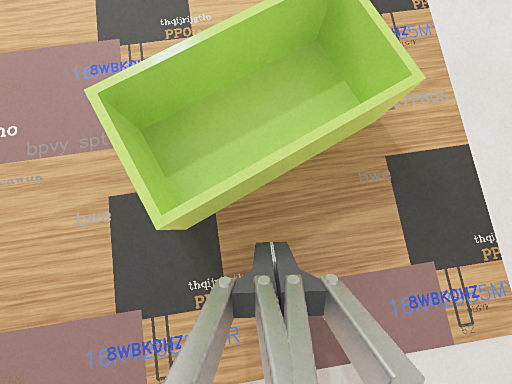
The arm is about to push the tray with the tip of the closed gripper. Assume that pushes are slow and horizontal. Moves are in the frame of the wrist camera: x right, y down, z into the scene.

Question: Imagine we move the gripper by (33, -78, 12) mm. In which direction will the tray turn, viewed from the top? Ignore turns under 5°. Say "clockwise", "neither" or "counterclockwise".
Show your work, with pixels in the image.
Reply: The push goes from (271, 252) to (326, 111).
In the image, it goes mostly up.
The center of mass is at (256, 112). Projected to the push's height, it's at (256, 122).
The push's line passes right of the center of mass.
Pushing up, right of the center of mass, turns it counterclockwise.
Answer: counterclockwise

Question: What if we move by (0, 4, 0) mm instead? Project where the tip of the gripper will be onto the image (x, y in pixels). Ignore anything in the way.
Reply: (271, 260)
